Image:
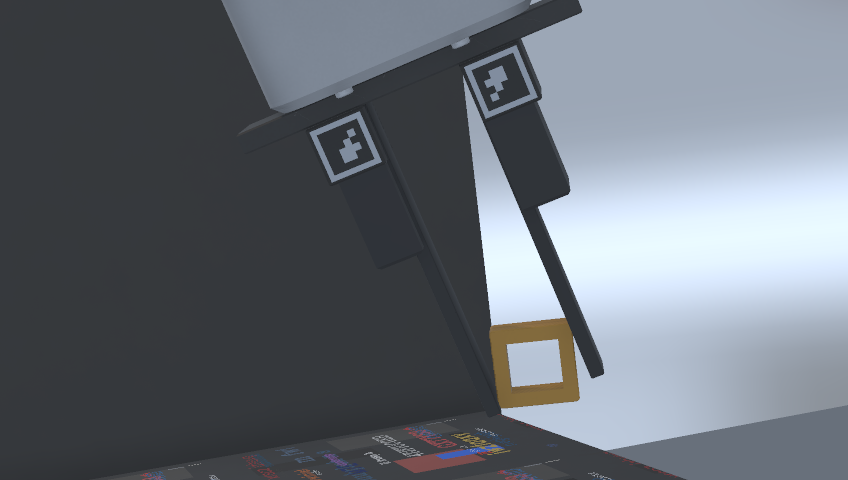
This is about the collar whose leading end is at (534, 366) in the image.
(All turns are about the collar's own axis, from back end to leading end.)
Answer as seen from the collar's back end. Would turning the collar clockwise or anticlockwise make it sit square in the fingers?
clockwise
